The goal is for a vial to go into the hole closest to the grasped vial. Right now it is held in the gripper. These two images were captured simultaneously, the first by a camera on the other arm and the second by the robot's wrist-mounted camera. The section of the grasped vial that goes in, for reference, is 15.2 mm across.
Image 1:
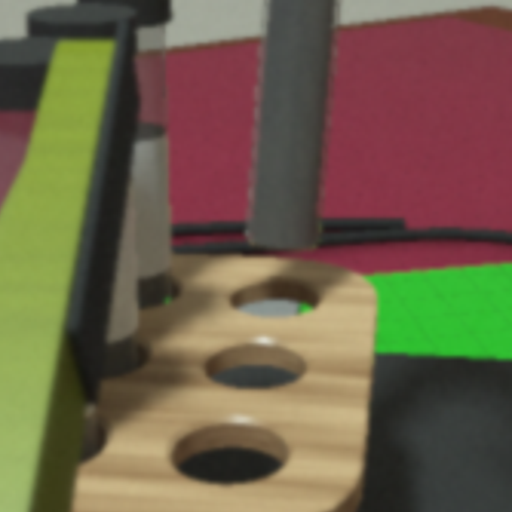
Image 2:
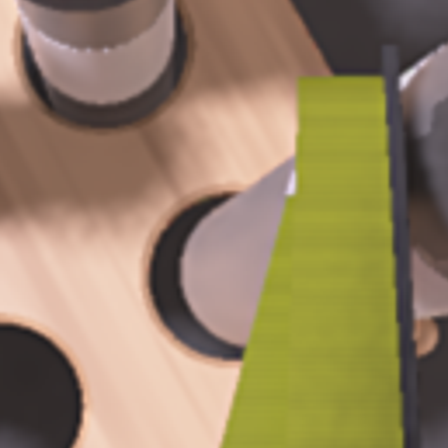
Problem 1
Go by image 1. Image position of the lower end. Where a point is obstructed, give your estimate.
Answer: [282, 242]
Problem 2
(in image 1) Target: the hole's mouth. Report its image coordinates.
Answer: [274, 296]
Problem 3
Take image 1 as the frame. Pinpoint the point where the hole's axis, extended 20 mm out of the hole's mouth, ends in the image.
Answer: [275, 203]
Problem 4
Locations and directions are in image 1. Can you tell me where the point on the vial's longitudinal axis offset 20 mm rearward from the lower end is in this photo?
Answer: [290, 145]
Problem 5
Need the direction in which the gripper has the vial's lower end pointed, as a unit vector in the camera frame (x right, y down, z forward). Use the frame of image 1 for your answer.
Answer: [-0.08, 0.98, 0.19]
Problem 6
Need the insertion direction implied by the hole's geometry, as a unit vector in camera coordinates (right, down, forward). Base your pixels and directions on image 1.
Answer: [-0.01, 0.96, 0.28]
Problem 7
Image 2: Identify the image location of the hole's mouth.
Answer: [233, 275]
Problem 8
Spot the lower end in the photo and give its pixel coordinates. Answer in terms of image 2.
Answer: [253, 273]
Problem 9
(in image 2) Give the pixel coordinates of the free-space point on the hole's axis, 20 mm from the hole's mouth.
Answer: [241, 260]
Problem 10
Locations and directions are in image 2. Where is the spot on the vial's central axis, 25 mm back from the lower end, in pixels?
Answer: [302, 252]
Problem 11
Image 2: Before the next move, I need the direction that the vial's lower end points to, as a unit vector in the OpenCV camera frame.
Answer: [-0.20, 0.10, 0.98]
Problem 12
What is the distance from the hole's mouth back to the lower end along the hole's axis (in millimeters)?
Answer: 11.3
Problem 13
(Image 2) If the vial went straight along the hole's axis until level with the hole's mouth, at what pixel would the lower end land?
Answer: [248, 281]
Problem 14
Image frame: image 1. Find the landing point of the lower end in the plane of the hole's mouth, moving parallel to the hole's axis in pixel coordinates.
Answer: [282, 294]
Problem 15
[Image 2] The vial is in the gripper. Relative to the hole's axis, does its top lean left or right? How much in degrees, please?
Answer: 7.1° right
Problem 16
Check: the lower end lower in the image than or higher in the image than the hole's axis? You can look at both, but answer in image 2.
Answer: lower
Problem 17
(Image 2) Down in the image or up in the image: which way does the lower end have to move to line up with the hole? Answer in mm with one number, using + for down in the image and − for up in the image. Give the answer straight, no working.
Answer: -0.7
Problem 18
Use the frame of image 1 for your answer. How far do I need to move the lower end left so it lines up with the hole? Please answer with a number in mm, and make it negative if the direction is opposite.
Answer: 1.5
